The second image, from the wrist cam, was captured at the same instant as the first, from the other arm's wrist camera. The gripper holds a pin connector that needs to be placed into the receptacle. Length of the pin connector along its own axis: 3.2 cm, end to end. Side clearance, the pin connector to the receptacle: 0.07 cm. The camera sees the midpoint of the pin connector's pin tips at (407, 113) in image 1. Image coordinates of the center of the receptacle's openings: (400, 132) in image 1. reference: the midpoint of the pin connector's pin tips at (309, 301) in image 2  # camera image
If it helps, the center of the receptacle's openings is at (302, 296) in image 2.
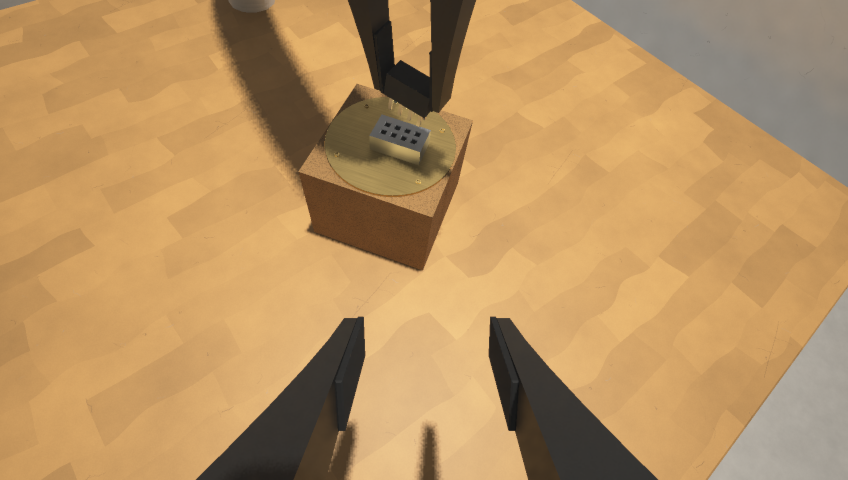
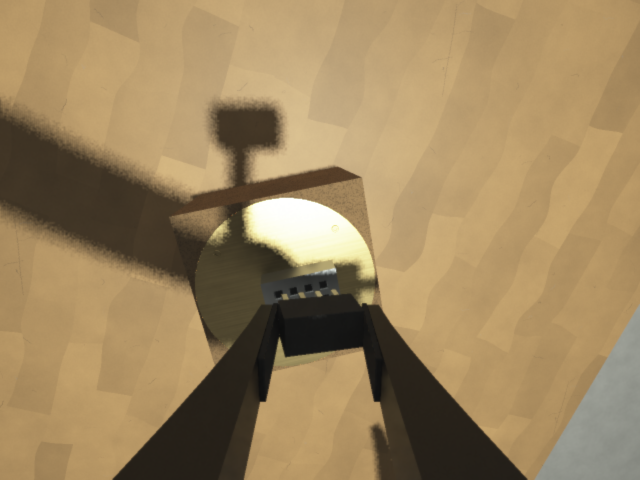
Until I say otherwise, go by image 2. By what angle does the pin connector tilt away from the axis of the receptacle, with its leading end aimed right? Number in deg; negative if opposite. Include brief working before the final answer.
Leading end at (309, 301)
30 mm back along its center line: (323, 331)
If it were straight, that would be at (314, 332)
The difference has a component of 9.1 px right
At about 2.45 px/mm, that's 9.1 / 2.45 = 3.7 mm
Its tail end leans asin(3.7 / 30) = 7° that way, so its leading end points left
Answer: -7
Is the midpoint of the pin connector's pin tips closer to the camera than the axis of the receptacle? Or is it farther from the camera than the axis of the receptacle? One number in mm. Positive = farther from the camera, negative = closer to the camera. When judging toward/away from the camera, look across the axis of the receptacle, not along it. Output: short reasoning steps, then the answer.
Image 2: leading end at (309, 301), receptacle at (302, 296)
Image 1: leading end at (407, 113), receptacle at (400, 132)
Let g be the gap along the axis, d the offset away from image 2's camera, and s the offset to the right in image 2
s ≈ 2.7 mm
In image 2 it looks 2.9 mm out along the axis: 0.41 g + 0.91 d - 0.02 s = 2.9
In image 1 it looks 13.8 mm out along the axis: 0.7 g - 0.67 d - 0.26 s = 13.8
Solving: g = 16.6 mm, d = -4.3 mm
Answer: -4.3
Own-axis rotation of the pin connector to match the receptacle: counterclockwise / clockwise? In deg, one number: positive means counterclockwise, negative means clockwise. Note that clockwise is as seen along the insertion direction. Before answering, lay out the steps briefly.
Across its leading end, its midline runs from (281, 304) to (335, 299)
Matched to the receptacle, that would run from (282, 309) to (334, 294)
So it's rolled about 11° clockwise
Answer: 11
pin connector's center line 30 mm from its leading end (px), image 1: (414, 81)
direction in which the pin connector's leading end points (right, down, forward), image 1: [-0.20, 0.44, 0.88]
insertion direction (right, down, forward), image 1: [-0.09, 0.50, 0.86]
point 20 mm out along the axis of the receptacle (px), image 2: (305, 313)
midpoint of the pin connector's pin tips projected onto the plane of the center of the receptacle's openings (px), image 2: (306, 288)
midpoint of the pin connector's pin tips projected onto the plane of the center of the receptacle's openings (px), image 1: (406, 130)
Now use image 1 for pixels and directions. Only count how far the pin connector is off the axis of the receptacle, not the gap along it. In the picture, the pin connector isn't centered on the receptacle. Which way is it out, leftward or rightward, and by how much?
Rightward, 4.1 mm
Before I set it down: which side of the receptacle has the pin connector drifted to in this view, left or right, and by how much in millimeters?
Right, 4.1 millimeters
